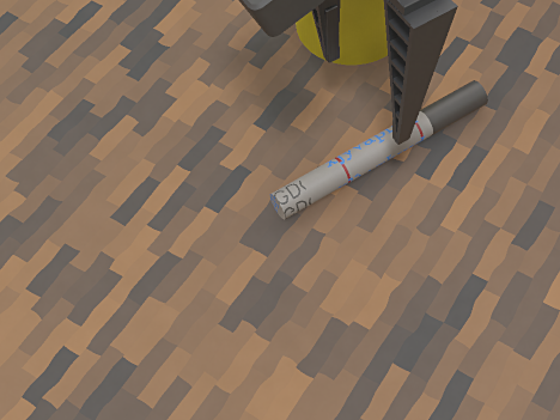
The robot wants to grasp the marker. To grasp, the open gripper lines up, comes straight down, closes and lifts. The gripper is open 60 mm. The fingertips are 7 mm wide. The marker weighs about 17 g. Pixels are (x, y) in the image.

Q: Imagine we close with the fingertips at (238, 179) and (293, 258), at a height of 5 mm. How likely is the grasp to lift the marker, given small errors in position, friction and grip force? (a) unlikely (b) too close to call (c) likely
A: a
